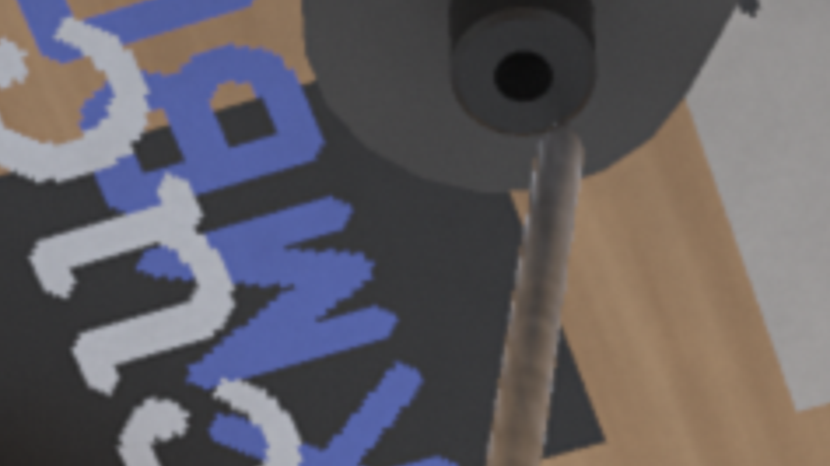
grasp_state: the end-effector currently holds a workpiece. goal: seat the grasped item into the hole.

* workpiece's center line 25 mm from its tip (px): [519, 423]
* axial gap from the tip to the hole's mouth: 0.2 mm
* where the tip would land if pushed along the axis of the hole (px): [565, 115]

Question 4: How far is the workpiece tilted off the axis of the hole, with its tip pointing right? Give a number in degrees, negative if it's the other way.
+6

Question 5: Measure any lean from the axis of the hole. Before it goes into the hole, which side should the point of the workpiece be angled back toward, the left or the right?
It should be angled back toward the left.
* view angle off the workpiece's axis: 30°

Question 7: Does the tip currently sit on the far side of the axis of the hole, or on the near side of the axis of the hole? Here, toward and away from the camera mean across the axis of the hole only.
far side
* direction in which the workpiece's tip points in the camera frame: [0.13, -0.50, 0.85]
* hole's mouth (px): [523, 76]
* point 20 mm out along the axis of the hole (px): [534, 313]

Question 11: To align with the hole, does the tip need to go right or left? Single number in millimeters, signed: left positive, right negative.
+1.8

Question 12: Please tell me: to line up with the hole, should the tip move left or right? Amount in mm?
left, 1.8 mm
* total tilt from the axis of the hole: 6°
